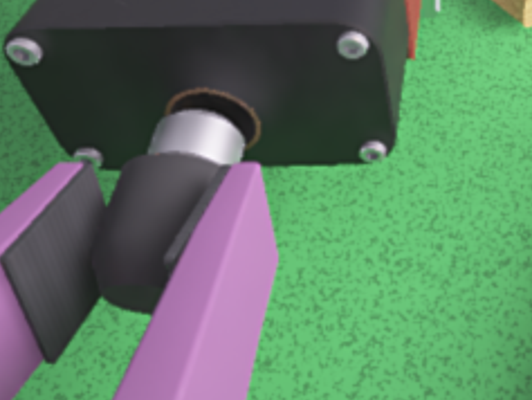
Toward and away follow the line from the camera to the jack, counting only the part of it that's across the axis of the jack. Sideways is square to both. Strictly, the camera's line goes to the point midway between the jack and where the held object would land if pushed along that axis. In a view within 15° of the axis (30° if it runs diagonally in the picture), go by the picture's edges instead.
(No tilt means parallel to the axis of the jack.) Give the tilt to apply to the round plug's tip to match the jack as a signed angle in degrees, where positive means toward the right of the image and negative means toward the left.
+4°

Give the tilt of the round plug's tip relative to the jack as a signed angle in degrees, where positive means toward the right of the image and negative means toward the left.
-4°

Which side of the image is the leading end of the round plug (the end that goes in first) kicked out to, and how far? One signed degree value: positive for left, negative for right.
4°

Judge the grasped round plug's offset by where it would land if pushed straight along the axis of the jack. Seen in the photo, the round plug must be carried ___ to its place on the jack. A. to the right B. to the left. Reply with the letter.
A

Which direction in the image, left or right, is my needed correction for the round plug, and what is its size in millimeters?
Right, 1.4 mm

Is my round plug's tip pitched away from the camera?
No.
